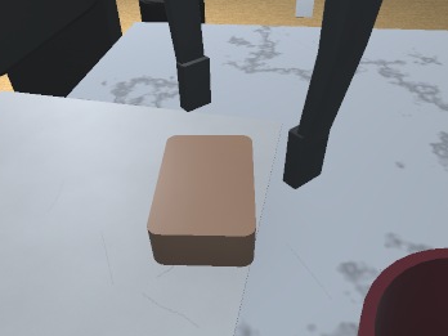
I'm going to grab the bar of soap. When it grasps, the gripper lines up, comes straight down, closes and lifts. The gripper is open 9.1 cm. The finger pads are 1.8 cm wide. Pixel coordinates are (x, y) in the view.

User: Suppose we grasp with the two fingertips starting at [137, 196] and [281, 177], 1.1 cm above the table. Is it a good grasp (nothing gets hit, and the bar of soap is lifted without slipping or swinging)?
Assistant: Yes
